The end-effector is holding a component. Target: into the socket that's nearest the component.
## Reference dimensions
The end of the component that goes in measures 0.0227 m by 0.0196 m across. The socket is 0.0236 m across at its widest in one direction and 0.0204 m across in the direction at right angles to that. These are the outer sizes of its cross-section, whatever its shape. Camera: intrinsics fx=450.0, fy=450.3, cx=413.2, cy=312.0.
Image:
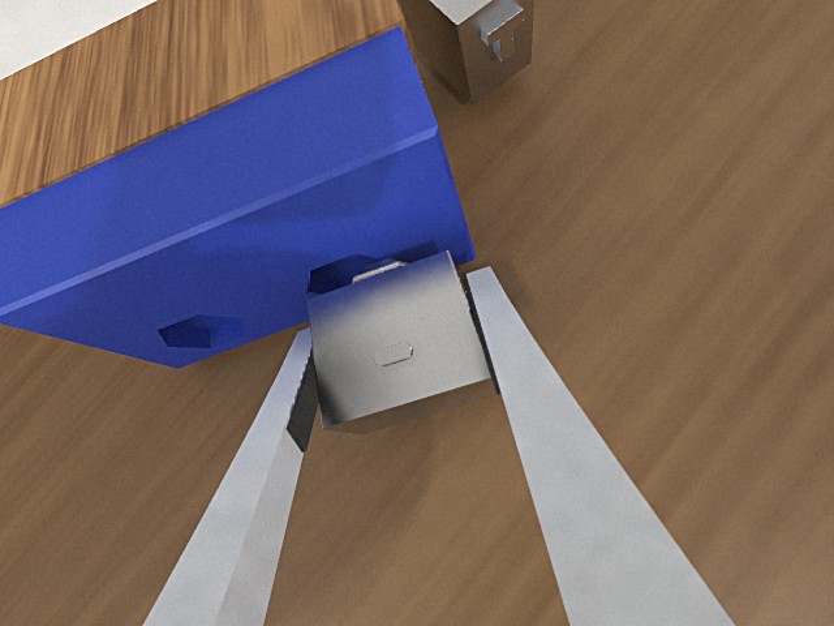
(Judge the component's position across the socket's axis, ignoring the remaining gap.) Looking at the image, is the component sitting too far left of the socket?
No
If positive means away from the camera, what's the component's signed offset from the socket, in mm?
-2.8 mm
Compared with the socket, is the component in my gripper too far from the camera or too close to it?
It's too close to the camera.
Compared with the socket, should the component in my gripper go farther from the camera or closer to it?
It should go farther from the camera.
